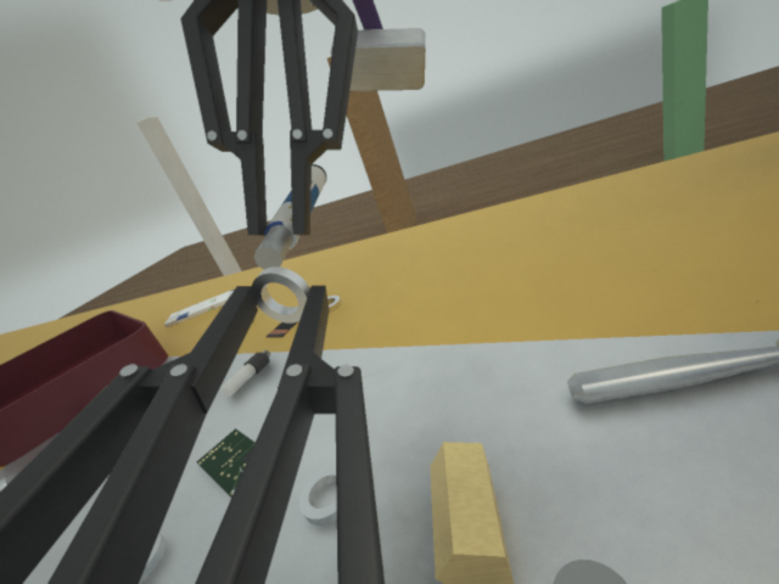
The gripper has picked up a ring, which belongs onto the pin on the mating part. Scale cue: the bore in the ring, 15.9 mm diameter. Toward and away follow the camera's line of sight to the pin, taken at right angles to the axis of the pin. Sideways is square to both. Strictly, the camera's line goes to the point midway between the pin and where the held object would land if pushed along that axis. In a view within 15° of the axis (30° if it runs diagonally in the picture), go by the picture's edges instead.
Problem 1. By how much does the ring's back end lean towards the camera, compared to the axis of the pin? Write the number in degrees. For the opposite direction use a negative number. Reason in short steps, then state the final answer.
If it were straight, the ring would be seen about 39° from end-on
It's seen about 46° from end-on
Its back end leans 46 - 39 = 7° further from the camera, so its leading end points nearer to the camera
=> -7

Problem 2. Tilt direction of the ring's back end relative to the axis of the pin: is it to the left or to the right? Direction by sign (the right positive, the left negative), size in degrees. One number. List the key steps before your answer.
Leading end at [285, 292]
10 mm back along its center line: [273, 306]
If it were straight, that would be at [278, 306]
The difference has a component of 4.5 px to the left
At about 2.63 px/mm, that's 4.5 / 2.63 = 1.7 mm
Its back end leans asin(1.7 / 10) = 10° that way, so its leading end points to the right
=> -10

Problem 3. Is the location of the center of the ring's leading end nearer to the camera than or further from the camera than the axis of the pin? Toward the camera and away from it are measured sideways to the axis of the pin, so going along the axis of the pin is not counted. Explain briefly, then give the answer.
Leading end at [285, 292], pin at [268, 259]
Gap along the axis ≈ 29.8 mm
Pushed straight on, it lands at [300, 256]
Its miss has a component of 17.1 px nearer to the camera
Scale that way ≈ 1.73 px/mm
Offset = 17.1 / 1.73 = 9.9 mm
=> Nearer
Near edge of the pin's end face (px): [272, 249]
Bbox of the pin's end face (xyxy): [254, 247, 281, 270]
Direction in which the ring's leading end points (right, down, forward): [0.23, -0.57, 0.79]
